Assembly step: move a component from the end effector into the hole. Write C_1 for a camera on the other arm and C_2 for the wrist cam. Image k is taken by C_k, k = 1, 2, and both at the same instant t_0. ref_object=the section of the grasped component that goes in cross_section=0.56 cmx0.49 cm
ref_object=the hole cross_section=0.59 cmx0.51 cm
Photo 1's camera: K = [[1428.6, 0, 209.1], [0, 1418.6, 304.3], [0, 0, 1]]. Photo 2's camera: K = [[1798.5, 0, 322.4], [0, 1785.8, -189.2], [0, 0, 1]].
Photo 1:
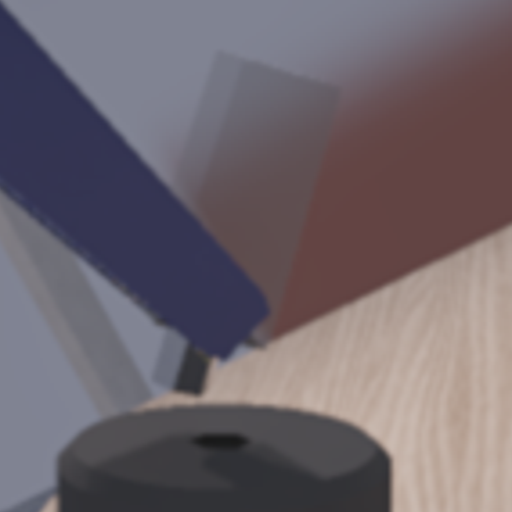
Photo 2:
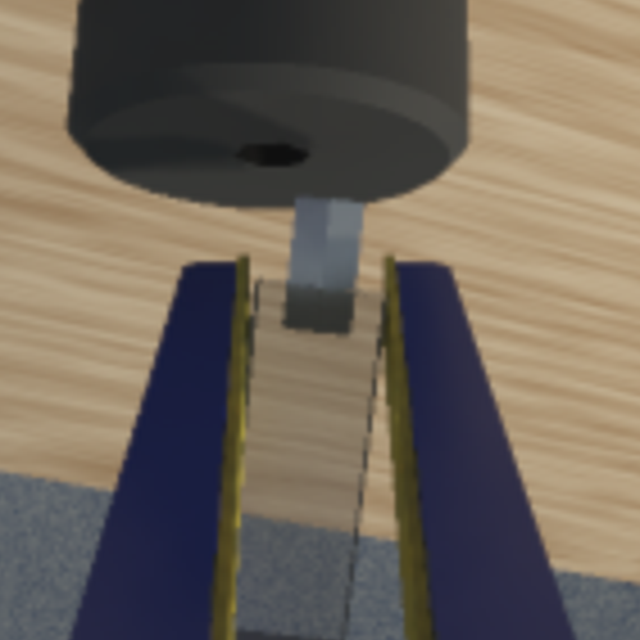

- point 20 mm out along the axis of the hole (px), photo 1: (221, 218)
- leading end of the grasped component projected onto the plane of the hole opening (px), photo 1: (179, 430)
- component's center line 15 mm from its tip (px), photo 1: (228, 230)
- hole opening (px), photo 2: (272, 155)
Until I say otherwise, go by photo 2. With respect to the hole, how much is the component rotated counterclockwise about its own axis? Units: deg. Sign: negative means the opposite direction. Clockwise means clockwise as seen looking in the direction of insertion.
16
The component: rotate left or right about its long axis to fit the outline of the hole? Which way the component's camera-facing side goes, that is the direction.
right
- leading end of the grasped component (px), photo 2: (330, 199)
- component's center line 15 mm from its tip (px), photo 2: (307, 418)
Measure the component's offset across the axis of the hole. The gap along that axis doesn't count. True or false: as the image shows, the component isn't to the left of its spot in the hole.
True
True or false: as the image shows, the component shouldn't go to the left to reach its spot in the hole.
False
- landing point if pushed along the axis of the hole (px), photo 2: (332, 145)
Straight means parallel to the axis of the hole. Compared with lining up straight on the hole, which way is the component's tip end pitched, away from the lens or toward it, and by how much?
Toward the lens, 16°
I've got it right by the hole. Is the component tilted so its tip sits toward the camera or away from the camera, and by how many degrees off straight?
Tip toward the camera, 16°
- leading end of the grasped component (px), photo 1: (179, 387)
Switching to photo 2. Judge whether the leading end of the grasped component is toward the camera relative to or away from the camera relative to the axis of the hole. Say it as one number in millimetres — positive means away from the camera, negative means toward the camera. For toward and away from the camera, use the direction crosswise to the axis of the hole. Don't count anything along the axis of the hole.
-2.7
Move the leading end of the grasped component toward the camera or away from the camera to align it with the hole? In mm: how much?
2.7 mm away
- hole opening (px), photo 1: (220, 440)
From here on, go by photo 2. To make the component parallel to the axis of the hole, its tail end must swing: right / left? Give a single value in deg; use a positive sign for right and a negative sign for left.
4
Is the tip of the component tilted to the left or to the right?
The tip is tilted to the right.
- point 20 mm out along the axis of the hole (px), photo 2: (260, 436)
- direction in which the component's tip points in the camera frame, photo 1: [-0.29, 0.94, 0.18]
